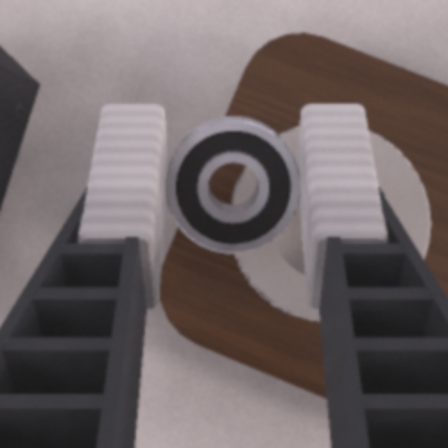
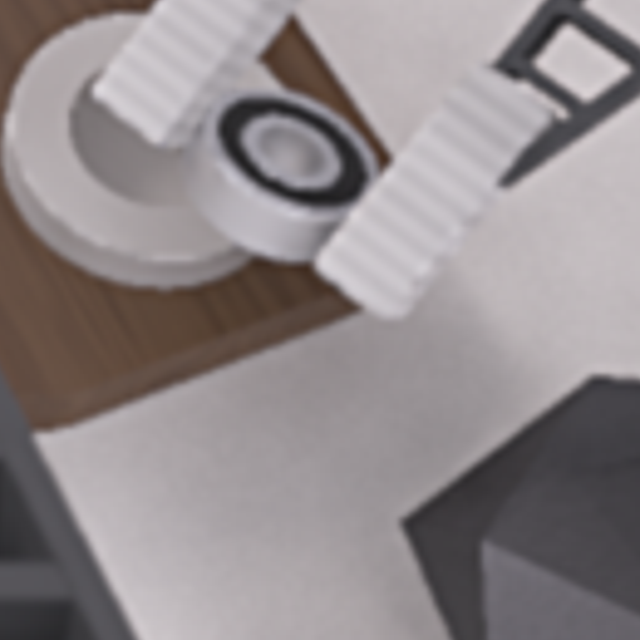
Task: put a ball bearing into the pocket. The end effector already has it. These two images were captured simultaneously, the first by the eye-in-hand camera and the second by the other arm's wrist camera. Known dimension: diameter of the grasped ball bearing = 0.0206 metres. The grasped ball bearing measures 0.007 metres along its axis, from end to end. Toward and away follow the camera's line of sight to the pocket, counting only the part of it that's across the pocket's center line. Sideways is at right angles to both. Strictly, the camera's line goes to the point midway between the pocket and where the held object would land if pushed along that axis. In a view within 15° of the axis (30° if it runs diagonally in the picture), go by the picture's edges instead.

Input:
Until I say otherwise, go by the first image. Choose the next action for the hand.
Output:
Swing the ball bearing's back end 19 degrees toward the top of the picture, pivoting on its leading end. Shift the ball bearing 16.8 mm to the right and 5.0 mm toward the bottom of the picture. Then guide it straight in.
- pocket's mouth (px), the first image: (330, 220)
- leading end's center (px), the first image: (232, 180)
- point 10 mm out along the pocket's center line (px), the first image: (337, 213)
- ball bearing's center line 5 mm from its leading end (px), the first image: (233, 186)
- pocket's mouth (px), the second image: (156, 131)
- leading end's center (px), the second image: (268, 192)
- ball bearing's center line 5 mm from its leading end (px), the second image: (286, 161)
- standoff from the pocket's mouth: 11.9 mm
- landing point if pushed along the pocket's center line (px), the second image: (243, 245)
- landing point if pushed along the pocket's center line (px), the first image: (232, 191)
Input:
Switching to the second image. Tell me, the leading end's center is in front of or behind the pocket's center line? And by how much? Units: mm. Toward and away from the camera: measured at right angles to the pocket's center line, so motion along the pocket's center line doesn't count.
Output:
in front, 10.1 mm
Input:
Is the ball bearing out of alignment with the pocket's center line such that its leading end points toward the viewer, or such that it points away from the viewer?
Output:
toward
